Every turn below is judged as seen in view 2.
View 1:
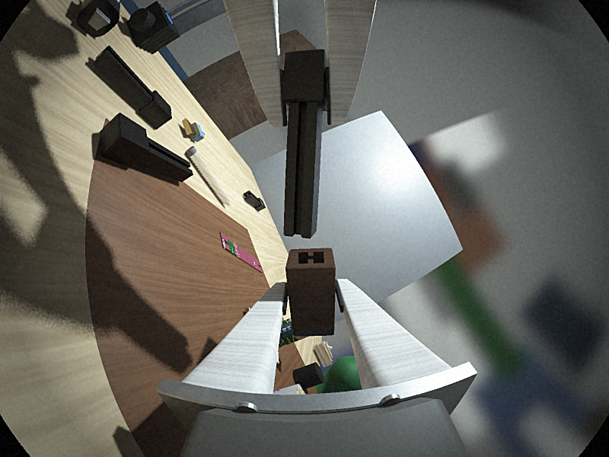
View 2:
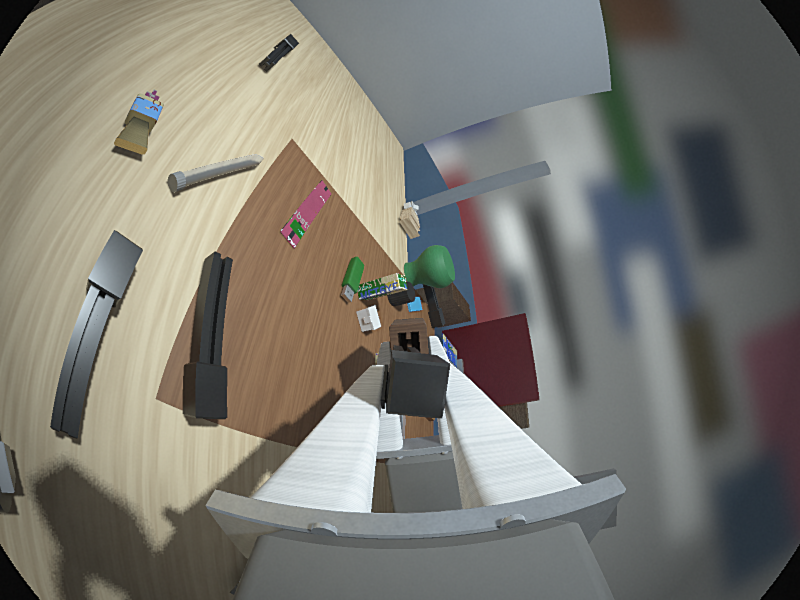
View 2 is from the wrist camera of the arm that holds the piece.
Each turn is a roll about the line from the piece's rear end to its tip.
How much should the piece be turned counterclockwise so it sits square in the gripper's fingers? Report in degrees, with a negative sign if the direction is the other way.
9
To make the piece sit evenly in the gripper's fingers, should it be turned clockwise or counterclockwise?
counterclockwise
